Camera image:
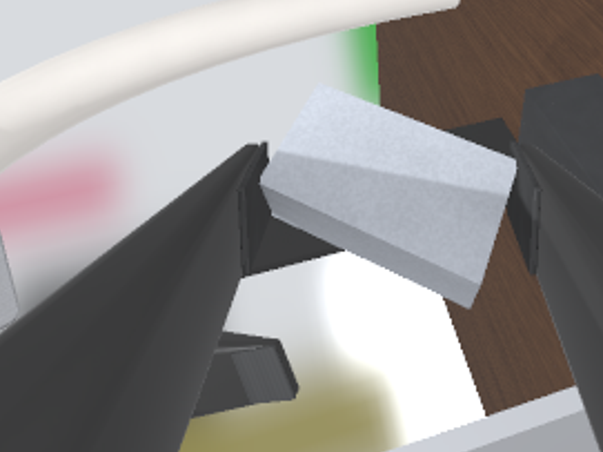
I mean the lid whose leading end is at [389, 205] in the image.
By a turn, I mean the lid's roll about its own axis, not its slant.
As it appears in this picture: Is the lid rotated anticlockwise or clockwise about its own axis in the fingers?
Clockwise
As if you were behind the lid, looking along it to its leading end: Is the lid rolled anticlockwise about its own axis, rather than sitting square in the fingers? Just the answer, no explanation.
No
